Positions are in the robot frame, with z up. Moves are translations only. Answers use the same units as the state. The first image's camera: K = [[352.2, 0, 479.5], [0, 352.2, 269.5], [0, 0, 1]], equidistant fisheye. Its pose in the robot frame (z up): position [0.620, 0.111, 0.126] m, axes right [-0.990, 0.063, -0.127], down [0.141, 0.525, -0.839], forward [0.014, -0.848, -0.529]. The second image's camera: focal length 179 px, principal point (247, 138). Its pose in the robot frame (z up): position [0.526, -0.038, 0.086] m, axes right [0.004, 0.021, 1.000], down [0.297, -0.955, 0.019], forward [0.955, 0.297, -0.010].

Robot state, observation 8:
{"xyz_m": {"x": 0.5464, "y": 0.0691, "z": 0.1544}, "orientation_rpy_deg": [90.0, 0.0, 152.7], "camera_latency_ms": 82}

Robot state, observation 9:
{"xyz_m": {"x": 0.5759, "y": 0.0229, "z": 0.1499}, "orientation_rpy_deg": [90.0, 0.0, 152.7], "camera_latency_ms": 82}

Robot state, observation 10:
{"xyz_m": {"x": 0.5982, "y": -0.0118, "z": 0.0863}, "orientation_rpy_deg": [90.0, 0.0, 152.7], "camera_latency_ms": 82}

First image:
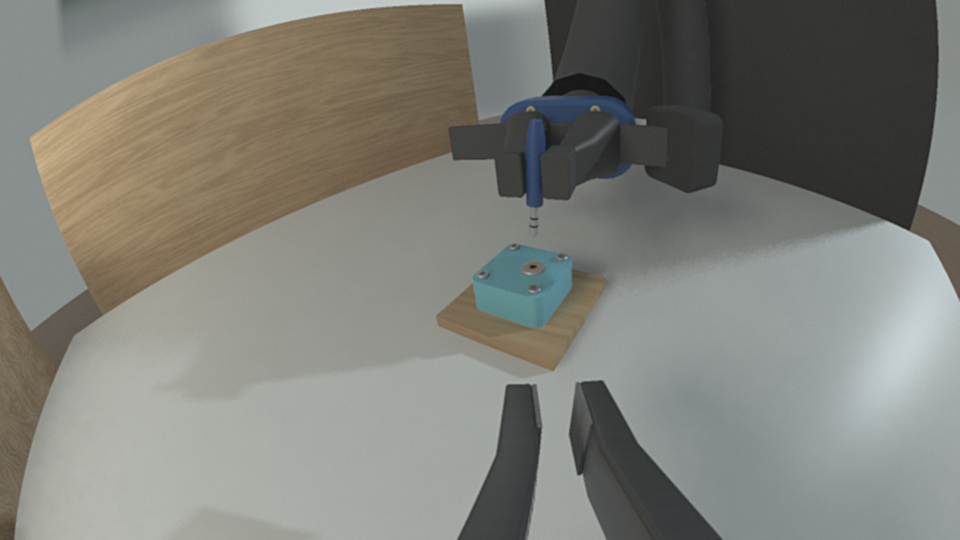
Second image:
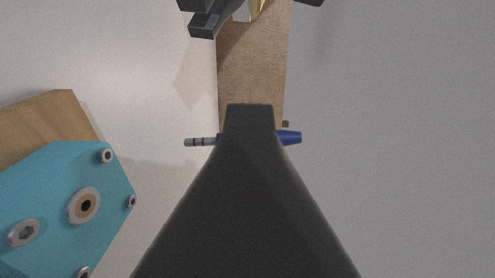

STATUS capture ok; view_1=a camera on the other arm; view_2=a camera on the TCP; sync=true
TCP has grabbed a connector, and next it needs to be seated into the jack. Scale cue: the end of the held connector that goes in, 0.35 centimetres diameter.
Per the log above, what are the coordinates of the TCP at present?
{"x": 0.5982, "y": -0.0118, "z": 0.0863}
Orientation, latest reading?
[90.0, 0.0, 152.7]
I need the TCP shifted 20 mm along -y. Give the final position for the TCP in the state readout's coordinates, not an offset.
{"x": 0.5982, "y": -0.0318, "z": 0.0863}
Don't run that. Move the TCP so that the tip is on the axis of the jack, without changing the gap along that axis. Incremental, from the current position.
{"x": -0.0031, "y": -0.0251, "z": 0.0000}
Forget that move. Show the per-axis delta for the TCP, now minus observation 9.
{"x": 0.0223, "y": -0.0347, "z": -0.0636}
